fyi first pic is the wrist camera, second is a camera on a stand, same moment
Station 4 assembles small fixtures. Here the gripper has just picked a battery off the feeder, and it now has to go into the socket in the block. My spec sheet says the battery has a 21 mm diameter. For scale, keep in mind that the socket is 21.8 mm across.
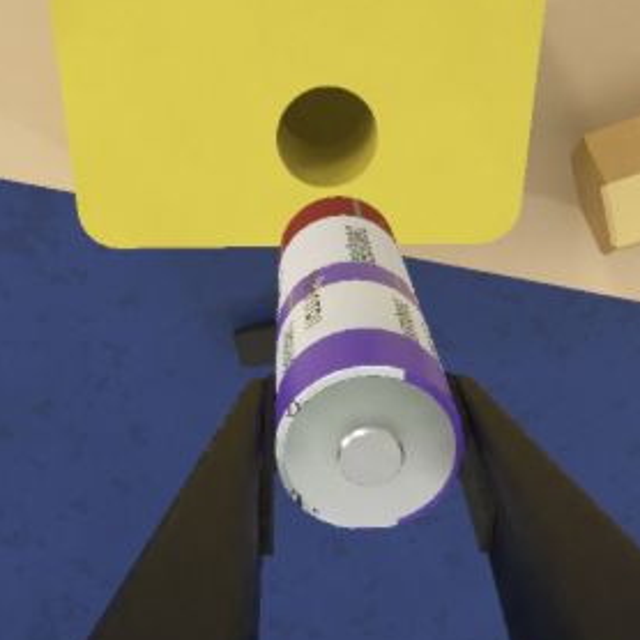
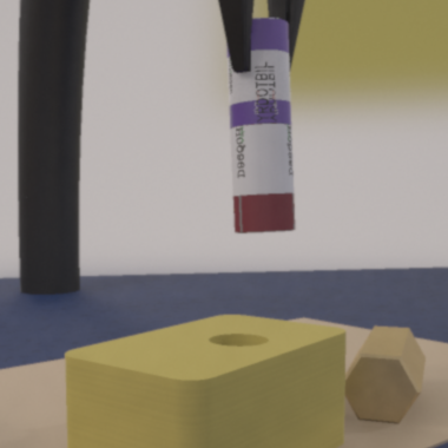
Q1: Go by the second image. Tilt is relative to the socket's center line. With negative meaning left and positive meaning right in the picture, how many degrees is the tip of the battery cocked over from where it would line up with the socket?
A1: 3°
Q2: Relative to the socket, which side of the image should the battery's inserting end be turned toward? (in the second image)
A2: Left
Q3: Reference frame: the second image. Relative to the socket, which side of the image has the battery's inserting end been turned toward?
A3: Right
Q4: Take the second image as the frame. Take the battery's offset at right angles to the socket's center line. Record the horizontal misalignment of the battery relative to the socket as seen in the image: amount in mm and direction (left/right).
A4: 9.1 mm right
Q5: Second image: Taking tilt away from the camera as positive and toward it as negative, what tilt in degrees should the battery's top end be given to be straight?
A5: -2°
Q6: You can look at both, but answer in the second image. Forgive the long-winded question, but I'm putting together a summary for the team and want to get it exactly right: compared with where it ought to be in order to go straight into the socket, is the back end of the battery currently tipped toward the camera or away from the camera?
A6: Away
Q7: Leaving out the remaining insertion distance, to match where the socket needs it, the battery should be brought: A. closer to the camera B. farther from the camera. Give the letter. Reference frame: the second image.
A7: B
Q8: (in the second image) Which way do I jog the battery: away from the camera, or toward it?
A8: away
